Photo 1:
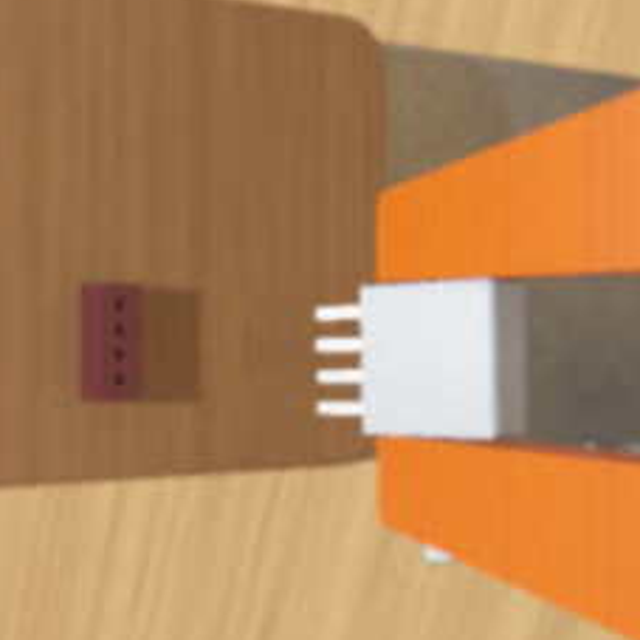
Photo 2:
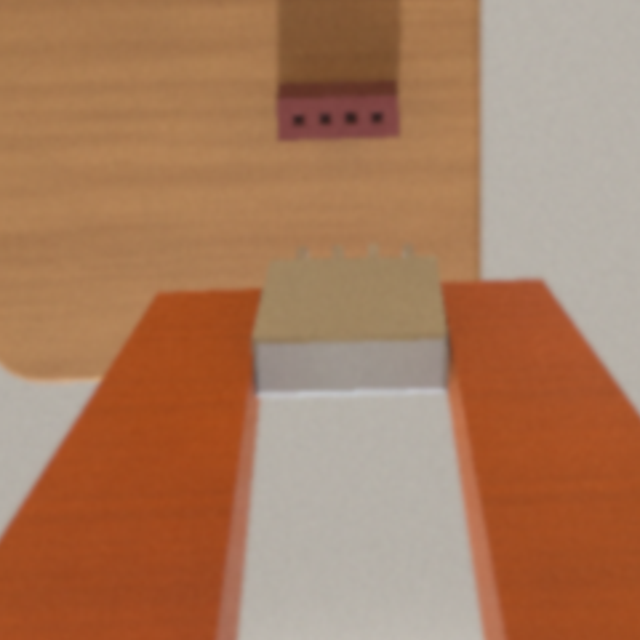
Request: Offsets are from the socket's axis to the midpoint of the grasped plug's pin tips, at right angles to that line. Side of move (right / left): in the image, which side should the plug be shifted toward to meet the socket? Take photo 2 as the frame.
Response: Left

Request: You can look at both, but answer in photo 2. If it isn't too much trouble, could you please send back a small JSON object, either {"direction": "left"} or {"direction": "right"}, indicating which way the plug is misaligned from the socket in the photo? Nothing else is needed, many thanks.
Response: {"direction": "right"}

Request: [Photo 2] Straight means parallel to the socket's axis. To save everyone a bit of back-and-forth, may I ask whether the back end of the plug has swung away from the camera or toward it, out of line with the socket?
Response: Toward

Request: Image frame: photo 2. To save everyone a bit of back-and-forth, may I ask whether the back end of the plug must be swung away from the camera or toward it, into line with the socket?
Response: Away

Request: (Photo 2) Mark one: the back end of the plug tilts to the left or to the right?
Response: left

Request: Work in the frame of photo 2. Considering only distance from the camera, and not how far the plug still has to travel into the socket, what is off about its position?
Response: It is too close to the camera

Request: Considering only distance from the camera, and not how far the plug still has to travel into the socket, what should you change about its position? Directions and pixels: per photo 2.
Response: Move it farther from the camera
